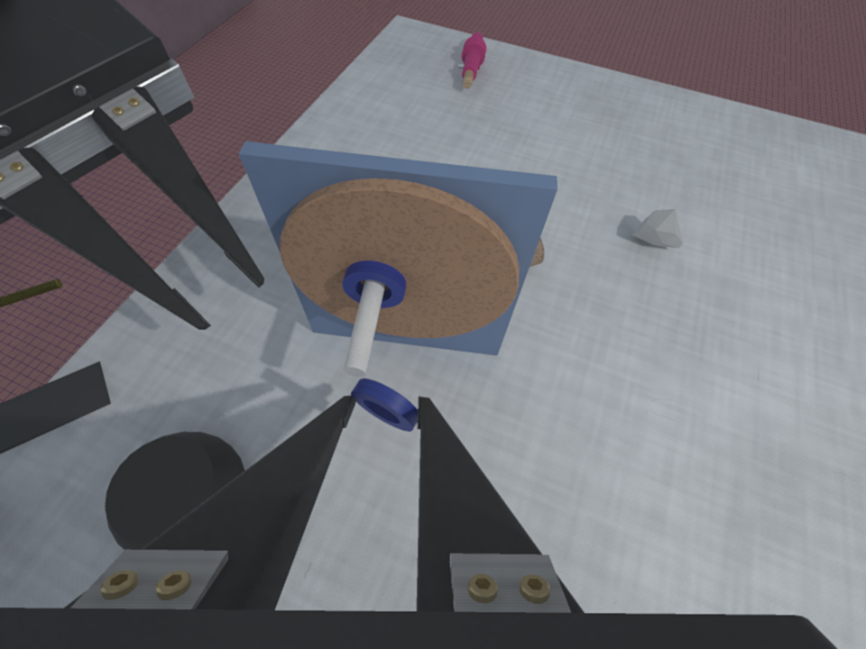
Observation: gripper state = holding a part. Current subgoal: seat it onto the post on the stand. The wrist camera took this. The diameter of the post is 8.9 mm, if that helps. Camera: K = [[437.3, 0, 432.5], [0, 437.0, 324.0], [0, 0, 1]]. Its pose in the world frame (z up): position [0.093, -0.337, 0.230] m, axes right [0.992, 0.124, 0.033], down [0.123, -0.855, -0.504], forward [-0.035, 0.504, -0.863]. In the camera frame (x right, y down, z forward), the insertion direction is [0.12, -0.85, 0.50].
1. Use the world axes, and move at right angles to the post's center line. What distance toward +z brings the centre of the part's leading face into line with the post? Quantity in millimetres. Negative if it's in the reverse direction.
1.7
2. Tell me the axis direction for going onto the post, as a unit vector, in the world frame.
[0.00, 1.00, 0.00]
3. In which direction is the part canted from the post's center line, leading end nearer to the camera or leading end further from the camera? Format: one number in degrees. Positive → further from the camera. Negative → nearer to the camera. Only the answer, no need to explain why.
-5
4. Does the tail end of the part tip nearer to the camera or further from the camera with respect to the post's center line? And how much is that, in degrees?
5° further
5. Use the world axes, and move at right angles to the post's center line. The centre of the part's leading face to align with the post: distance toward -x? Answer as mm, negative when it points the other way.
15.5
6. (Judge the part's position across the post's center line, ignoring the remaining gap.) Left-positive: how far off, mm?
-15.6 mm
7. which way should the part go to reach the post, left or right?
left
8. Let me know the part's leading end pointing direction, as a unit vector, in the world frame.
[0.36, 0.93, 0.03]
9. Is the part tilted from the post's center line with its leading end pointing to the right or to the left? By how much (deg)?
21° right
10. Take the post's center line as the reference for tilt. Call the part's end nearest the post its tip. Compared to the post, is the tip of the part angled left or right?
Right.
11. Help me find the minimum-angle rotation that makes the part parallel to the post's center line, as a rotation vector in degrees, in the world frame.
[-2, 0, 21]
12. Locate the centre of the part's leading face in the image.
(389, 398)
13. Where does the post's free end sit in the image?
(354, 372)
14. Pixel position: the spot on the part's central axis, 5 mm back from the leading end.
(382, 409)
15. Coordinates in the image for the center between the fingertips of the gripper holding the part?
(387, 399)
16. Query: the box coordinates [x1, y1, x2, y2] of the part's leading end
[359, 377, 420, 418]
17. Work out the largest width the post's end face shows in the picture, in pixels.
23
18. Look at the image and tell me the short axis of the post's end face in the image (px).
9
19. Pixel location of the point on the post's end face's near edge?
(354, 367)
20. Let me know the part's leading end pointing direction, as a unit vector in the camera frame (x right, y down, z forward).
[0.47, -0.77, 0.43]
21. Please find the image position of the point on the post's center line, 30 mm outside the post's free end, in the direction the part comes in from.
(336, 447)
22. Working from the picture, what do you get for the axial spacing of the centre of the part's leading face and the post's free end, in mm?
8.4
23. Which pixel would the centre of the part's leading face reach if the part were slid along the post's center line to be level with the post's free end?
(393, 378)
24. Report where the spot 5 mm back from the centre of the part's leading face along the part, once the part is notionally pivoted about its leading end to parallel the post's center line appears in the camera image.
(387, 410)
